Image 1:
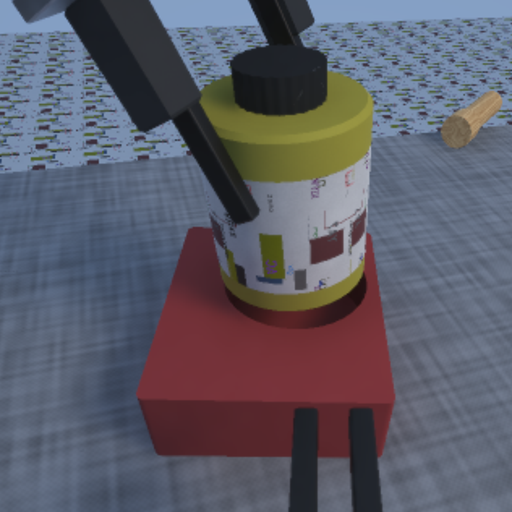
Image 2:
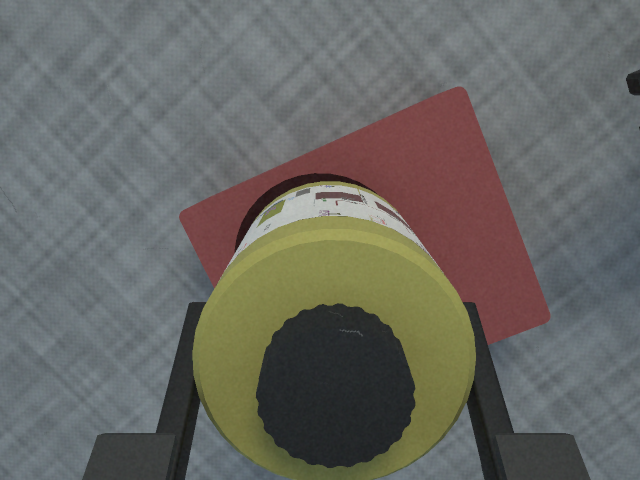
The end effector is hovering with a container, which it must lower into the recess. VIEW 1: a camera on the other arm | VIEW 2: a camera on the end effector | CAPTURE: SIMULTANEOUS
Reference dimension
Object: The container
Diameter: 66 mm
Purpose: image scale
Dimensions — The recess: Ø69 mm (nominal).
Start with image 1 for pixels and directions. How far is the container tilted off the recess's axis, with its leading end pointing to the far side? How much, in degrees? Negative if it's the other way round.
+2

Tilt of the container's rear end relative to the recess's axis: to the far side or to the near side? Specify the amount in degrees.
2 degrees to the near side

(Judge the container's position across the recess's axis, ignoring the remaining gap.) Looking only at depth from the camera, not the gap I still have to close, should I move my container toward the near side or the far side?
Toward the far side.

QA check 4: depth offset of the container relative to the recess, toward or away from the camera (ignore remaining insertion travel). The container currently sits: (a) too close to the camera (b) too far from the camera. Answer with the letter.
a

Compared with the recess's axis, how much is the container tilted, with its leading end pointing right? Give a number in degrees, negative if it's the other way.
+3

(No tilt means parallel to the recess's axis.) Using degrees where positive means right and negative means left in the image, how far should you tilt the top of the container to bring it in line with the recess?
3°
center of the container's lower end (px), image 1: (292, 265)
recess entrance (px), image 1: (296, 280)
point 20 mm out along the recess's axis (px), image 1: (296, 245)
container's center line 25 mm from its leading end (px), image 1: (289, 219)
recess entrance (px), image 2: (320, 260)
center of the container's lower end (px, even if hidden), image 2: (329, 268)
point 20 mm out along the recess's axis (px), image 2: (317, 274)
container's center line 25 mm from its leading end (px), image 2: (330, 291)
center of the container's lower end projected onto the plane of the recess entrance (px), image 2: (330, 260)
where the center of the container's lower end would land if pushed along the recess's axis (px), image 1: (292, 284)

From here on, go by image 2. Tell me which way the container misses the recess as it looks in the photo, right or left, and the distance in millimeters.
Right, 3.8 millimeters

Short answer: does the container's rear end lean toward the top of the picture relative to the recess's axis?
no
